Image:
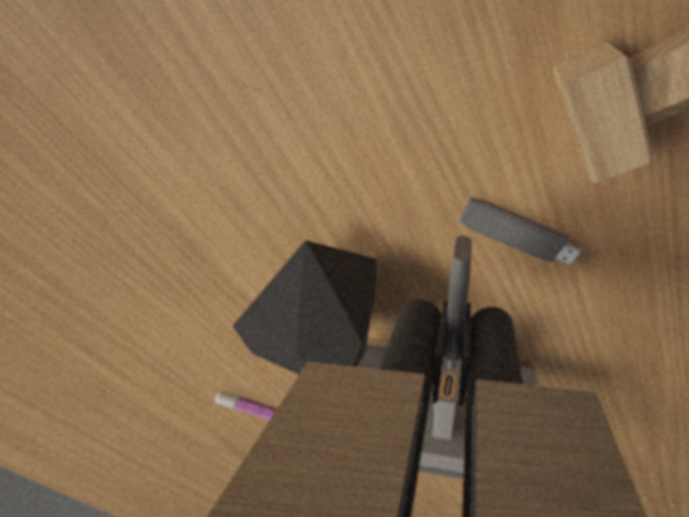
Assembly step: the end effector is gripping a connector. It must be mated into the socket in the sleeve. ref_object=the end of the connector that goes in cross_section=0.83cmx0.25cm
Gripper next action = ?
Roll the connector 3° clockwise, as seen from its rear end. Then push it straight in.

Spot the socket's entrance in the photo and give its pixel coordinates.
(448,385)

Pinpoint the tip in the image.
(452,359)

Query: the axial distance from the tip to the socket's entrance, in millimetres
16 mm
